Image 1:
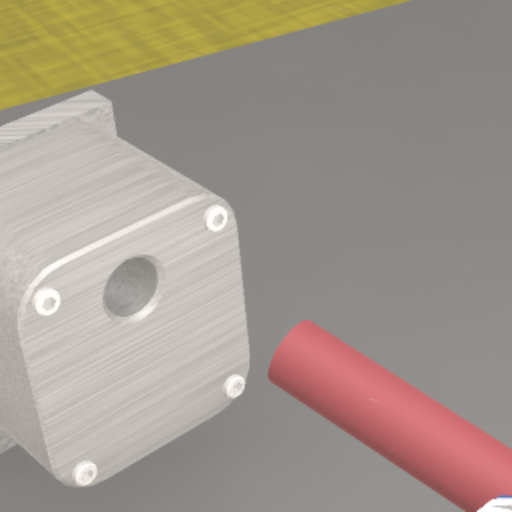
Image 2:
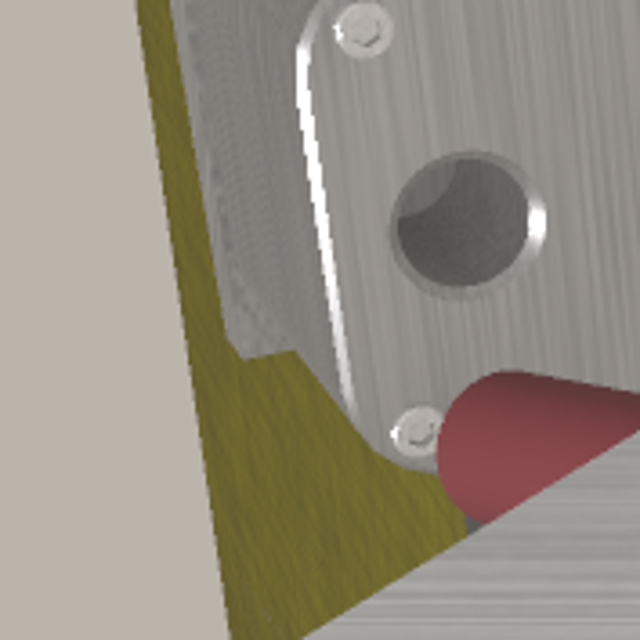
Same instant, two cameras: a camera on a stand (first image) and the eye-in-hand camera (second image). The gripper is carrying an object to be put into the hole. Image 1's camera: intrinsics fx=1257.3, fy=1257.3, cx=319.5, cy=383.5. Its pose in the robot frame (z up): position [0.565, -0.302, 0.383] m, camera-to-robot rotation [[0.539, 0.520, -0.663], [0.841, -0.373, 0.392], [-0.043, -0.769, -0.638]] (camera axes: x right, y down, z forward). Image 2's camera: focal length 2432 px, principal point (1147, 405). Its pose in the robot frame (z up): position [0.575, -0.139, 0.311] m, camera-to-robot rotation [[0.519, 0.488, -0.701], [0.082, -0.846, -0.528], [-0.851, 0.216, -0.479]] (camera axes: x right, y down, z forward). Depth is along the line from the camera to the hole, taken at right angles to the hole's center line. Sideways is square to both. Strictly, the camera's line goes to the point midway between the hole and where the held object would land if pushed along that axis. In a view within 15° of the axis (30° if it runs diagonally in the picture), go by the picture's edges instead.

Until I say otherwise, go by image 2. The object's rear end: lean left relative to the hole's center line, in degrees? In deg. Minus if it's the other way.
-13.0
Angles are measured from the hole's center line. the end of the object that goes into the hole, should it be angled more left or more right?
right
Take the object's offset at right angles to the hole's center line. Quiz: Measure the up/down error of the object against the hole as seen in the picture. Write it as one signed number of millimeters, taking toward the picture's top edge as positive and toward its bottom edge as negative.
-0.7 mm
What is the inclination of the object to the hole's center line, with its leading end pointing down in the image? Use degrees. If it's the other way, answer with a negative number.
+11.1
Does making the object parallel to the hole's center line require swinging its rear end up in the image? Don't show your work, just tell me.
no
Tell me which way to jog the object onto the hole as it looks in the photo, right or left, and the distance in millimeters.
Right, 10.8 millimeters
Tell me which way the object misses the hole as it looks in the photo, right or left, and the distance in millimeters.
Left, 10.8 millimeters
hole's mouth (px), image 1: (134, 289)
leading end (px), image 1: (291, 351)
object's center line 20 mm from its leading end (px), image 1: (402, 424)
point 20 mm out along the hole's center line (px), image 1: (206, 340)
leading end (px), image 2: (508, 448)
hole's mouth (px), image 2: (468, 227)
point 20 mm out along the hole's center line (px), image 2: (549, 302)
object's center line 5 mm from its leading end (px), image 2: (546, 457)
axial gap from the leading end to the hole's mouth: 42.9 mm
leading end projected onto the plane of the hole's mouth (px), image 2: (339, 258)
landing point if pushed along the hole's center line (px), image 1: (122, 238)
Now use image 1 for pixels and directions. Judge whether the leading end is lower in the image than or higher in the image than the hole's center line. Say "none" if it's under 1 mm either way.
higher
